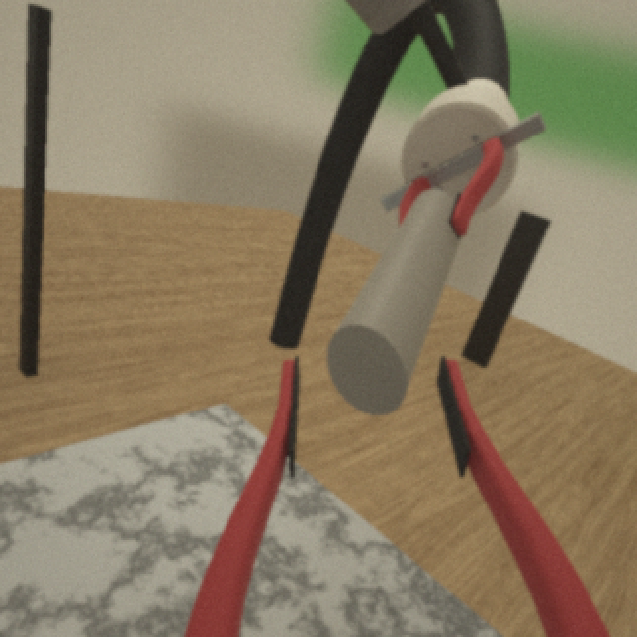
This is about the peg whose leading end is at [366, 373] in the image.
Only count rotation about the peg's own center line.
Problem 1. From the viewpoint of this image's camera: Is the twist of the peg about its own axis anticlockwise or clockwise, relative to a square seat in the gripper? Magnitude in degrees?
20° clockwise

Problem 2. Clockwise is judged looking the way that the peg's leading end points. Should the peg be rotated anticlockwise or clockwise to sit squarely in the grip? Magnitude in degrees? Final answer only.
20° clockwise

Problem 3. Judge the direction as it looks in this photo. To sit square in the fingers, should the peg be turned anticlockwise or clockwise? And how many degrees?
20° anticlockwise
